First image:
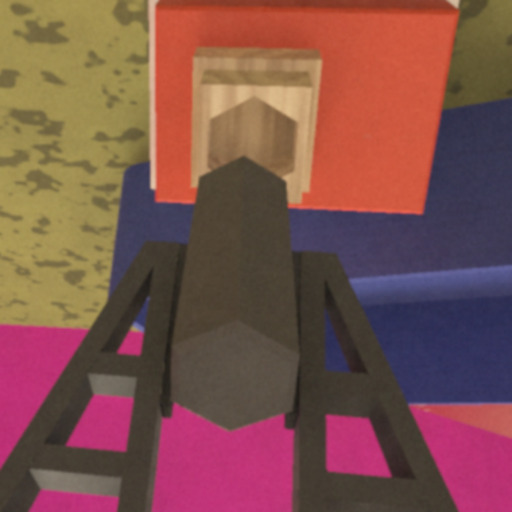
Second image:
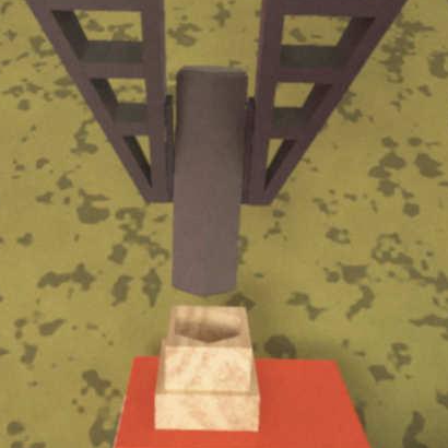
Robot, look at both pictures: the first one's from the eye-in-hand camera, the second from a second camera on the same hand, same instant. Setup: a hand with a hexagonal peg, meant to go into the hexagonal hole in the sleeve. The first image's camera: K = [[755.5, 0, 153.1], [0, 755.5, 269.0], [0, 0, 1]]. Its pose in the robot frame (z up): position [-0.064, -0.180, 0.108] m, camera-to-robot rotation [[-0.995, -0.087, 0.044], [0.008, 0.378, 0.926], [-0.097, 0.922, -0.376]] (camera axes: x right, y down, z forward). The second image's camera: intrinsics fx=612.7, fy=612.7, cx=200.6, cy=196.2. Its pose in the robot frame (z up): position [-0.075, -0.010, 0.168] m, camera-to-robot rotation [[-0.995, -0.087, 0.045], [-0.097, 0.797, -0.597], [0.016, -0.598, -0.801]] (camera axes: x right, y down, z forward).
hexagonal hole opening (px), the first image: (252, 145)
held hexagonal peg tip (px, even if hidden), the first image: (241, 199)
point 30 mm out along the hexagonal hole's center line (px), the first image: (248, 220)
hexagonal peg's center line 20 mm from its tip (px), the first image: (238, 263)
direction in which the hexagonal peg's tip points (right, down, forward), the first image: [0.12, -0.52, 0.85]
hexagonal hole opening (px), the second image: (208, 325)
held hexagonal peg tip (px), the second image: (203, 283)
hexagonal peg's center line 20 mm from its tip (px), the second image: (207, 194)
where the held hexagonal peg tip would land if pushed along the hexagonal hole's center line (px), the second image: (202, 334)
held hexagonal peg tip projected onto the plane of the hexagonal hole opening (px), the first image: (243, 171)
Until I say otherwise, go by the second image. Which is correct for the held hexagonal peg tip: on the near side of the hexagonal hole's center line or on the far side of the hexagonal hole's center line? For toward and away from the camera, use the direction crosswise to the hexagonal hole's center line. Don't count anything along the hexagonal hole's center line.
near side
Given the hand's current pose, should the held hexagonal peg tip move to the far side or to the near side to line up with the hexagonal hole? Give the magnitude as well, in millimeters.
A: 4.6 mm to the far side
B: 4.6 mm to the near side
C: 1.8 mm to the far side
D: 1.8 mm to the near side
A
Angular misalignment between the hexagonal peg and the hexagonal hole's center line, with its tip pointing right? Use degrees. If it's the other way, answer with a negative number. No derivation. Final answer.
-0.8
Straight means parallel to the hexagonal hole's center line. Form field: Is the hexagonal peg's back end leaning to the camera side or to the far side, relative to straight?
The back end leans 2.7° to the camera side.
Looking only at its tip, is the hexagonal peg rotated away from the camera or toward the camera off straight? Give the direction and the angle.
Away from the camera, 2.7°
